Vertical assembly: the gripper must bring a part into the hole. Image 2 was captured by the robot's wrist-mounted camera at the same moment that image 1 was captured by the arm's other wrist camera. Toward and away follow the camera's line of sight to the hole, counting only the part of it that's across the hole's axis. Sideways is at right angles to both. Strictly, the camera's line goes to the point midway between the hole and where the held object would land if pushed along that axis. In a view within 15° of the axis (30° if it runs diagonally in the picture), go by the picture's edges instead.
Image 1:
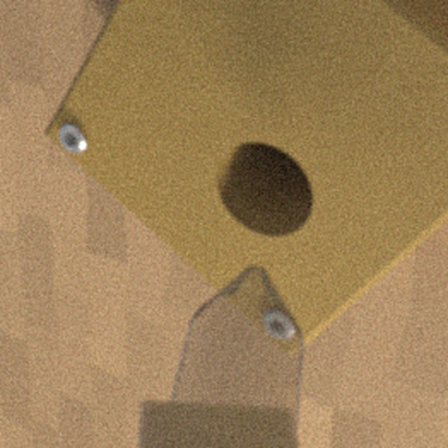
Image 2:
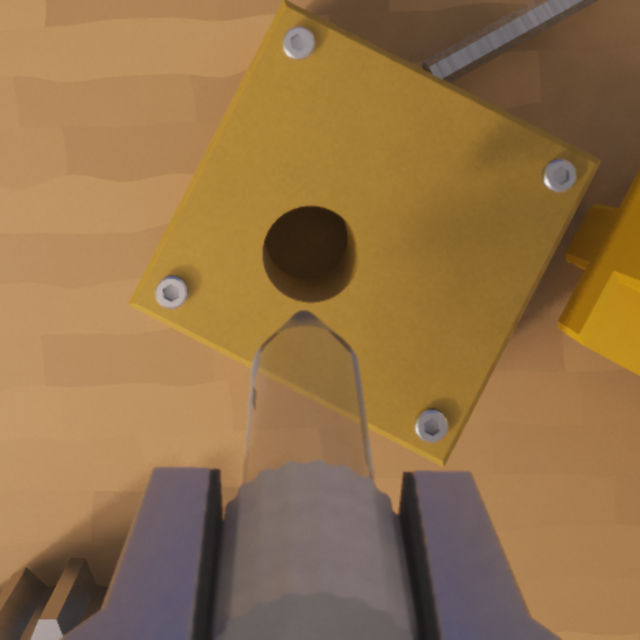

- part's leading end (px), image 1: [255, 275]
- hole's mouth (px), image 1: [263, 190]
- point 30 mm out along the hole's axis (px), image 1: [159, 301]
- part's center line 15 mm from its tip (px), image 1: [242, 358]
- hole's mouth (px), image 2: [310, 254]
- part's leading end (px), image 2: [303, 320]
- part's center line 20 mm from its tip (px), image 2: [306, 415]
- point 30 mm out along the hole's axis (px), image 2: [319, 288]
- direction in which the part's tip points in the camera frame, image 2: [0.02, -0.33, 0.95]
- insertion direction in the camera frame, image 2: [0.01, 0.00, 1.00]
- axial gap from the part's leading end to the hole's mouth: 17.1 mm
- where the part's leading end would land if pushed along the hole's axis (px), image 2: [300, 297]
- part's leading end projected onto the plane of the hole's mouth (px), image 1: [305, 214]
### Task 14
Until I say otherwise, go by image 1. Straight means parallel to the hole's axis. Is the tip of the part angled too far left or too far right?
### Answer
Too far left
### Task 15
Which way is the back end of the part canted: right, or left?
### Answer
It's canted right.
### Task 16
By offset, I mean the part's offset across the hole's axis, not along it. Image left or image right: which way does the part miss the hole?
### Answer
Image right
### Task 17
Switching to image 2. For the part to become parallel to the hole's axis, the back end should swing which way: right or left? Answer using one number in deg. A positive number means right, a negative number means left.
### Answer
0.5
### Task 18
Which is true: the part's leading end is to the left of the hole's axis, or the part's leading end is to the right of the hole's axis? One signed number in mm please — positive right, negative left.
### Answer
-1.6
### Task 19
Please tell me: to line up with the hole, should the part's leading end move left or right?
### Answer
right
